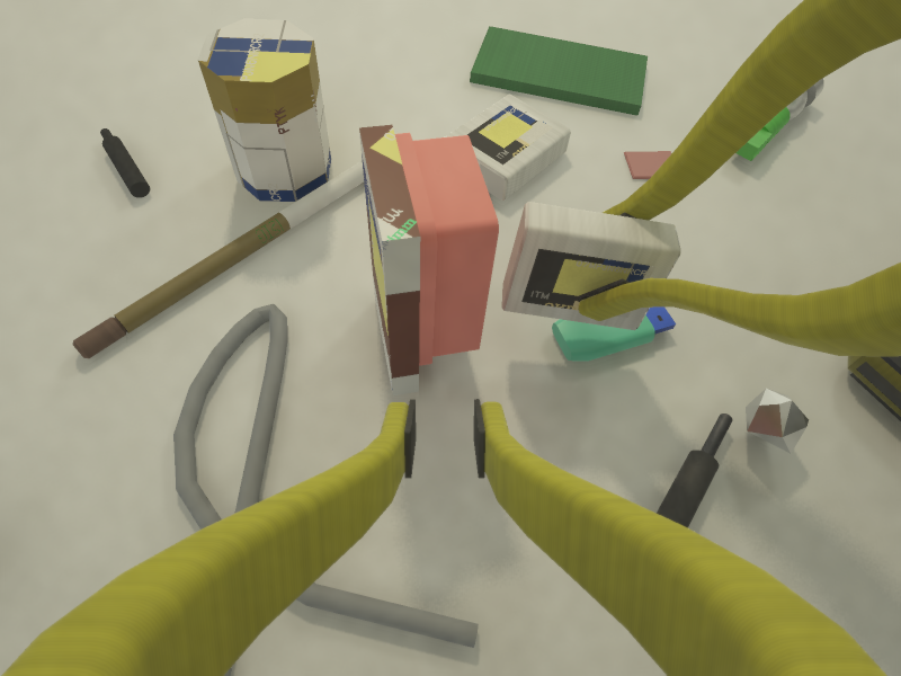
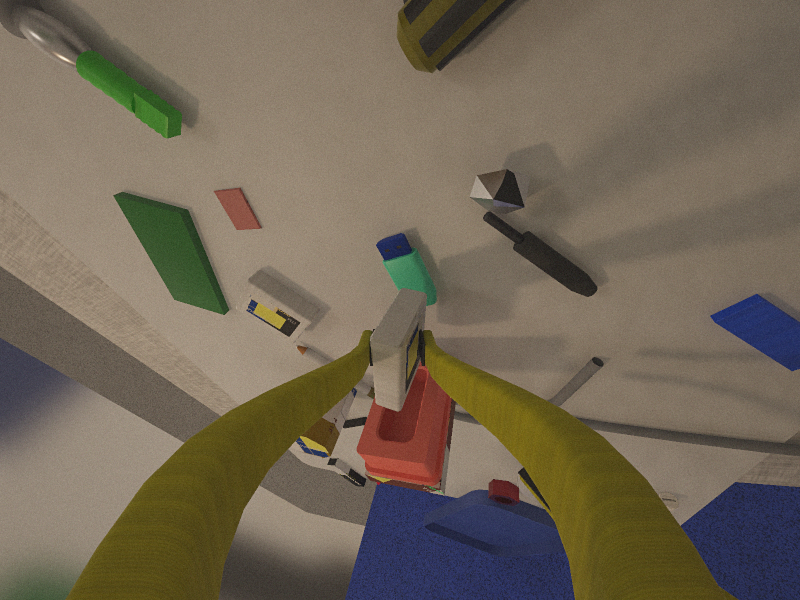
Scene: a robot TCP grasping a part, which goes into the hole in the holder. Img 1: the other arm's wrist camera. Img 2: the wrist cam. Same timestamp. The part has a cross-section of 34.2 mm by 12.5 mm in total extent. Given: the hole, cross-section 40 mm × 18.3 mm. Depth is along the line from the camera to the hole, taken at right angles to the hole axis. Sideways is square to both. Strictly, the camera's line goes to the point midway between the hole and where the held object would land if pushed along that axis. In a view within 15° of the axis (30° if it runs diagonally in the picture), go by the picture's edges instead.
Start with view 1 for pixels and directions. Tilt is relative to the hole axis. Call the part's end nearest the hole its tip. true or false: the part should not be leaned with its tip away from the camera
true
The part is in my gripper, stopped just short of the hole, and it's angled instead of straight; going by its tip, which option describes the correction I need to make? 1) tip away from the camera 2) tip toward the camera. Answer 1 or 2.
2
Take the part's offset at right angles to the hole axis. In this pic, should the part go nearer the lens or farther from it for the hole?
Nearer
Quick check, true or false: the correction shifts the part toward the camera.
True
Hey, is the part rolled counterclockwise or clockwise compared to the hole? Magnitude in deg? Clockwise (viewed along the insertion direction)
Clockwise, 5.1 deg
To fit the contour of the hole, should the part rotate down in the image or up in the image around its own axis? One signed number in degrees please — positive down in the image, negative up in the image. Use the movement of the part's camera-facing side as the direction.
5.1
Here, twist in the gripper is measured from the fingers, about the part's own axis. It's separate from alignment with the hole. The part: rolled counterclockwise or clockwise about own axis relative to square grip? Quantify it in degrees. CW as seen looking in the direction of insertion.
Clockwise, 20.7 deg
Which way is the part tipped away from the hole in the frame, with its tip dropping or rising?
rising
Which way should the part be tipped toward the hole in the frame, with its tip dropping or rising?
dropping
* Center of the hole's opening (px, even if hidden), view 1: x=473, y=251
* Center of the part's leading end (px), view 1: x=512, y=258
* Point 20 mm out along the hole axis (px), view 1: x=541, y=242
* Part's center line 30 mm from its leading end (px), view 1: x=613, y=274
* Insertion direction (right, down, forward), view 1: [-0.98, 0.15, -0.15]
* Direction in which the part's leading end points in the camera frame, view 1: [-0.99, -0.15, -0.04]
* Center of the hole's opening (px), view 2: x=403, y=400
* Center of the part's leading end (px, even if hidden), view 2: x=400, y=378
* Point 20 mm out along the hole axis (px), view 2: x=390, y=376
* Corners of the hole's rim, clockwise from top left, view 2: x=397, y=367, x=428, y=367, x=411, y=442, x=375, y=438
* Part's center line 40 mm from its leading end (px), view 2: x=401, y=317
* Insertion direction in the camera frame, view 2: [0.31, 0.75, 0.58]
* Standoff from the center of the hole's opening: 1.19 cm
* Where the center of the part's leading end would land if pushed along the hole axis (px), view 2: x=407, y=392
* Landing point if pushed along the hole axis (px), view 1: x=472, y=264
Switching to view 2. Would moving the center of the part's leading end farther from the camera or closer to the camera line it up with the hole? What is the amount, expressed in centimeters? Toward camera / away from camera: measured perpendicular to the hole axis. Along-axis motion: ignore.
Closer, 0.29 cm
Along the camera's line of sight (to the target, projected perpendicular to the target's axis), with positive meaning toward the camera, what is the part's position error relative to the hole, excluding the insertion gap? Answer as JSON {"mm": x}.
{"mm": -2.9}
